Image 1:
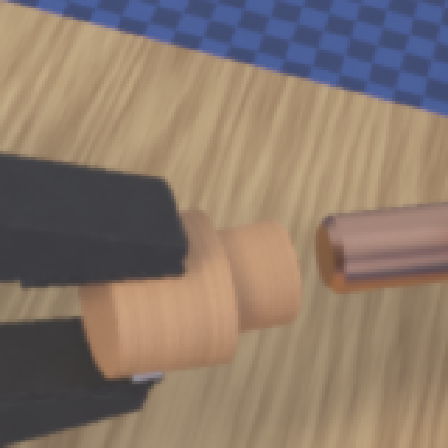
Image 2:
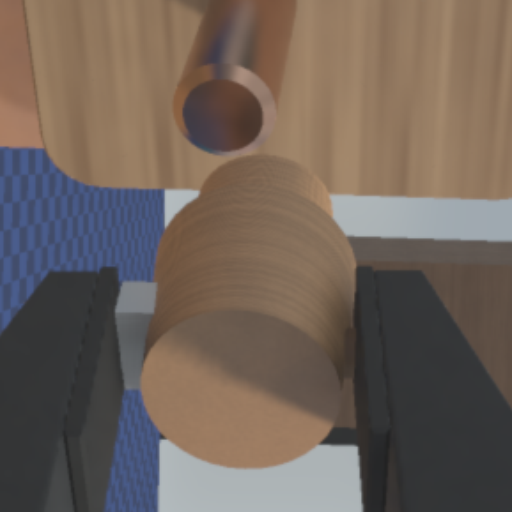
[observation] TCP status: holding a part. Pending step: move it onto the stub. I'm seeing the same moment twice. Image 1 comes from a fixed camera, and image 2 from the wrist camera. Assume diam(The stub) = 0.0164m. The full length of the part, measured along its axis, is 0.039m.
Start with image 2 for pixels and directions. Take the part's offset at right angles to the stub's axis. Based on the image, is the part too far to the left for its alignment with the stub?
No
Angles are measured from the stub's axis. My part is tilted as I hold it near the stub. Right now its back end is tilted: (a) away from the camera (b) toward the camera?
a
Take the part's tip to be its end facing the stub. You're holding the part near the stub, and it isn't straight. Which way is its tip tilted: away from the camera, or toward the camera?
toward
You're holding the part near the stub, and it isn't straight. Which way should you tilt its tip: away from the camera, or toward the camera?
away
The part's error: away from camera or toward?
Away from the camera.
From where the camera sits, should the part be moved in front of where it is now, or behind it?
in front
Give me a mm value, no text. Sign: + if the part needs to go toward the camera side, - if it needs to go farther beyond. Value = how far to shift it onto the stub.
7.1
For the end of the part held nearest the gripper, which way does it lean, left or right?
right
